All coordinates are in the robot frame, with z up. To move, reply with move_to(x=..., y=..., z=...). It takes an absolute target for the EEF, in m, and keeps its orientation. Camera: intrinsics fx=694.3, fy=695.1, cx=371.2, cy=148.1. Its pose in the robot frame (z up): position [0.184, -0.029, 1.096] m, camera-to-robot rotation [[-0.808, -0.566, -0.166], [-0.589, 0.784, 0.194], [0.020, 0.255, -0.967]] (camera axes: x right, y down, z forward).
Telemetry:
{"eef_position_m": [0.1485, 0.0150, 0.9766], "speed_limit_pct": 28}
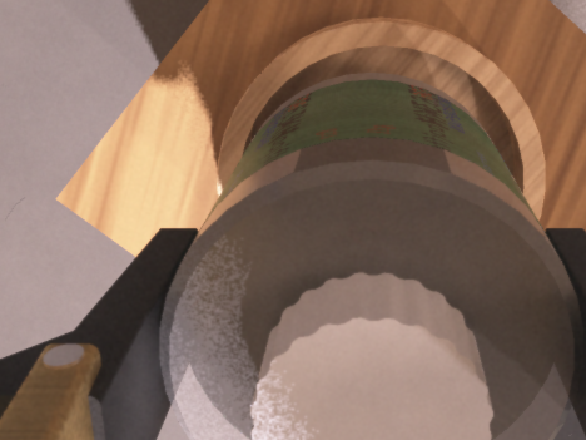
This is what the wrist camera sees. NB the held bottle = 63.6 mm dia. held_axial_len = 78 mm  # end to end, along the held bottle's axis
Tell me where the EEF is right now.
[0.1485, 0.0150, 0.9766]
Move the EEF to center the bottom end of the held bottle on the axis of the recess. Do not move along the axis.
move_to(x=0.1482, y=0.0112, z=0.9766)
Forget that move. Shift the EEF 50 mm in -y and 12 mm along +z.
move_to(x=0.1485, y=-0.0350, z=0.9886)
